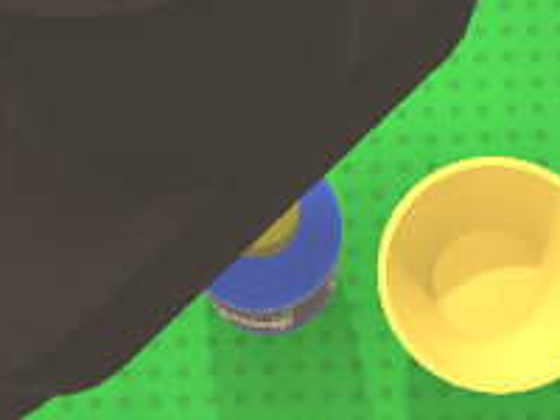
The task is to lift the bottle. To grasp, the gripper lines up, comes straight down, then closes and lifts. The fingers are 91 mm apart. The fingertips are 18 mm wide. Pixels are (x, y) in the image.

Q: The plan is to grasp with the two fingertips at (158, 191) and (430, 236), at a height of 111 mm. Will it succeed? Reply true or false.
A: true
